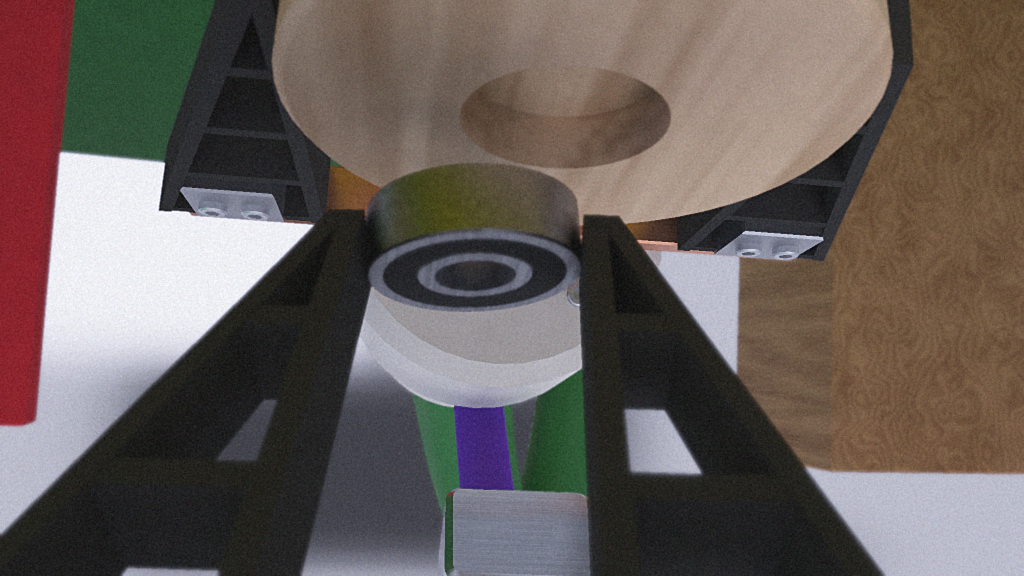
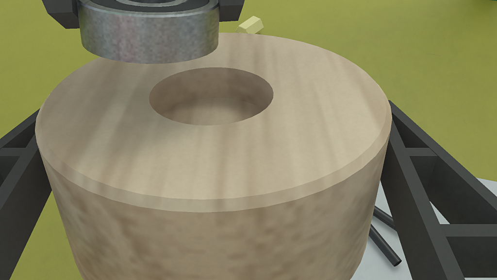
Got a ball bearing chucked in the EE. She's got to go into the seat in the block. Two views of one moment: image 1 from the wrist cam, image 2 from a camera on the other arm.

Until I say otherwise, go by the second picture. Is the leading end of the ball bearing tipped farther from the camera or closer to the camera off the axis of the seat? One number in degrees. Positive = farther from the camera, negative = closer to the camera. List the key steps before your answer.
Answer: If it were straight, the ball bearing would be seen about 70° from end-on
It's seen about 72° from end-on
Its rear end leans 72 - 70 = 2° farther from the camera, so its leading end points closer to the camera
So: -2
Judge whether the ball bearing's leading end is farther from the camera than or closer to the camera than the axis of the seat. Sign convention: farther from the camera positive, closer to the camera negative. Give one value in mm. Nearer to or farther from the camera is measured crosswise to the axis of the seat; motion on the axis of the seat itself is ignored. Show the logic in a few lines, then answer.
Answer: The second picture: leading end at (151, 40), seat at (211, 92)
The first picture: leading end at (472, 214), seat at (564, 122)
Let g be the gap along the axis, d the offset away from the second picture's camera, and s the offset to the right in the second picture
s ≈ -11.2 mm
In the second picture it looks 10.8 mm out along the axis: 0.89 g + 0.46 d + 0.03 s = 10.8
In the first picture it looks 11.2 mm out along the axis: 0.88 g - 0.48 d + 0.01 s = 11.2
Solving: g = 12.7 mm, d = -0.3 mm
So: -0.3
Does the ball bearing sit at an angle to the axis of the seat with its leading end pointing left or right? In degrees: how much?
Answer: 5° left
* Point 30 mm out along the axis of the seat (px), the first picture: (561, 351)
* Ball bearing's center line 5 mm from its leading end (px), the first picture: (474, 251)
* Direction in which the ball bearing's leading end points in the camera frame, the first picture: [-0.05, -0.93, 0.36]
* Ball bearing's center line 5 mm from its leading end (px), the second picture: (151, 14)
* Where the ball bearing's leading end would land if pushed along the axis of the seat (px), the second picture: (159, 97)
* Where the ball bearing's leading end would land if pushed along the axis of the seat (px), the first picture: (477, 122)
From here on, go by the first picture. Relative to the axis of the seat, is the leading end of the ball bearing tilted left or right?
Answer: Left
